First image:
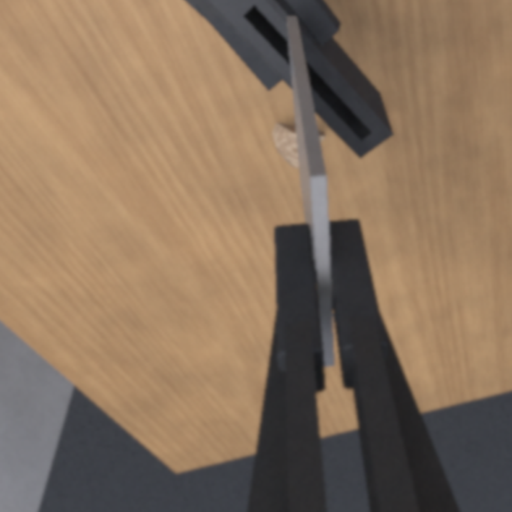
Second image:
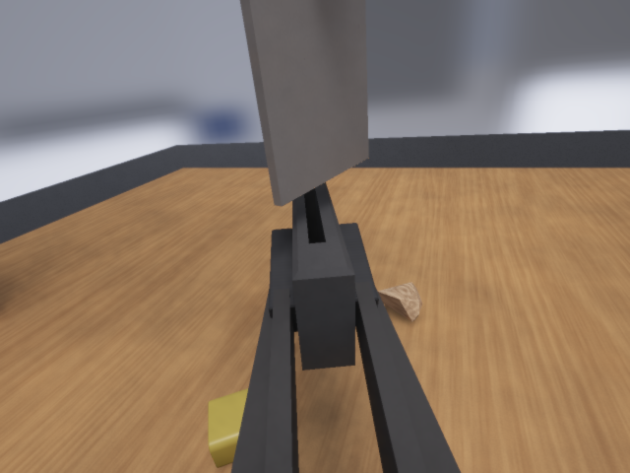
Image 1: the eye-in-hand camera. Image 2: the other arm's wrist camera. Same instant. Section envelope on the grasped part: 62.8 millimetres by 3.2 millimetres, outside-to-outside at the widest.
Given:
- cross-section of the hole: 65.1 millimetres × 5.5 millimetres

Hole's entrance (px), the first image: (313,79)
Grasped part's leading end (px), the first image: (298,107)
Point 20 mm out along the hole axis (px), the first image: (317,107)
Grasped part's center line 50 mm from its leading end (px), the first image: (310,192)
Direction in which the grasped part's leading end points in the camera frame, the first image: [-0.11, -0.67, 0.73]
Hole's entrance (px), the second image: (311,205)
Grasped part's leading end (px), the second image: (329,177)
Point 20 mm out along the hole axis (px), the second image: (308,156)
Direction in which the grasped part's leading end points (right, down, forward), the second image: [0.10, 0.89, 0.45]
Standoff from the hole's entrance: 11.1 mm
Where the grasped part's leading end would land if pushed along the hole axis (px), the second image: (330,204)
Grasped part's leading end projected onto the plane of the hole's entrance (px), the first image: (297,92)

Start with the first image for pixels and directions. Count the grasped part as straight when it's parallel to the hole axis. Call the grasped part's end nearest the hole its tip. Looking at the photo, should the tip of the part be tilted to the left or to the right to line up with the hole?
To the right.

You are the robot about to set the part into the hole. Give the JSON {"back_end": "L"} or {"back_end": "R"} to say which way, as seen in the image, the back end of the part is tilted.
{"back_end": "R"}

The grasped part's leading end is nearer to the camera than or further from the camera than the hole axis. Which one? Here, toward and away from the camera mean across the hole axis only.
Further

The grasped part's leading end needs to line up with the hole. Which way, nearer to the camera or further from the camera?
Nearer

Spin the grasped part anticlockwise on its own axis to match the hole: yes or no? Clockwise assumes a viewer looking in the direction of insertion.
Yes

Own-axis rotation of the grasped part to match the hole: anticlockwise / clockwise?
Anticlockwise

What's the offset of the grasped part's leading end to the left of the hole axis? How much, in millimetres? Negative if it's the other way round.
6.4

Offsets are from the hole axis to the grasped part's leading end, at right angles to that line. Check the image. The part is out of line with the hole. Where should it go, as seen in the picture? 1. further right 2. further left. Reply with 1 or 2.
1

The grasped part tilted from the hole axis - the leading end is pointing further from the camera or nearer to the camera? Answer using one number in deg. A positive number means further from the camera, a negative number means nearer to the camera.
1.1
